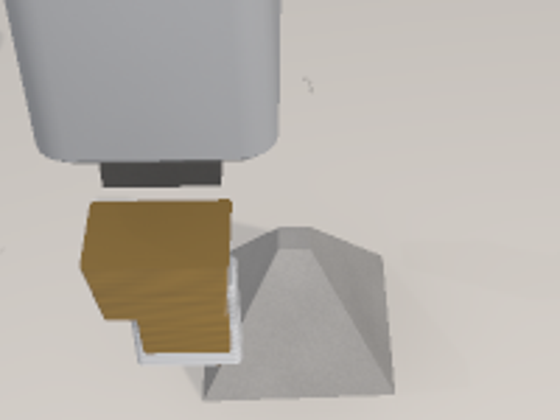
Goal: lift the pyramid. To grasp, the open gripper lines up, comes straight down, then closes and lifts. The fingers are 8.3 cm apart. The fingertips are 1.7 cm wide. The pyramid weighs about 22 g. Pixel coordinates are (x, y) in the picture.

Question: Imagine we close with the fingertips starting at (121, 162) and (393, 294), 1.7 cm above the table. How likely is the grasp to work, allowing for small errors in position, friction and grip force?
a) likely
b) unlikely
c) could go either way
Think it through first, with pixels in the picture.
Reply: Way in: clear.
The fingers overlap it by 1.3 cm from their tips.
They meet a corner or a slope.
That's too steep for friction to hold.
Answer: b
